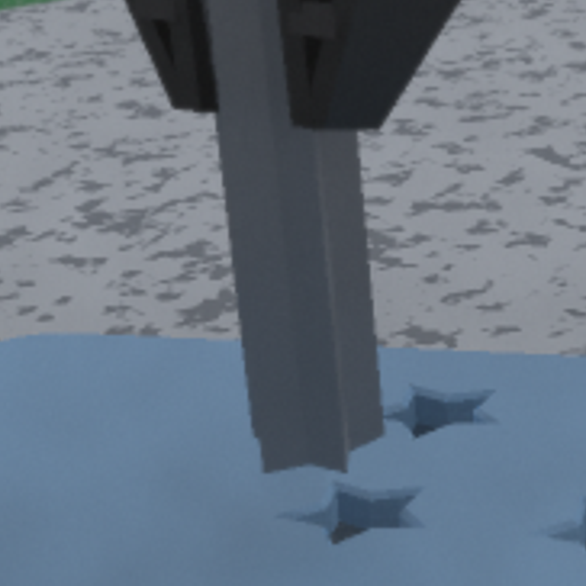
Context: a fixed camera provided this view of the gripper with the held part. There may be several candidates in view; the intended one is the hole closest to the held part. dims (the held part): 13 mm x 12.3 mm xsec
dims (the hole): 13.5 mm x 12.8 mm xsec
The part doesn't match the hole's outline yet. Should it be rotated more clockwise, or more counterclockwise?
It should be rotated more counterclockwise.
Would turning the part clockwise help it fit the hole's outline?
No.
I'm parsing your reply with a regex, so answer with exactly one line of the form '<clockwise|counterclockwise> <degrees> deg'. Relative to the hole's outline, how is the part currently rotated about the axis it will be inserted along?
clockwise 27 deg
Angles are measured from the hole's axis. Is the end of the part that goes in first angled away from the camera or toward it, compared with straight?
away
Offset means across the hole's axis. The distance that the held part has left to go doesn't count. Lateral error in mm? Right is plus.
-3.5 mm
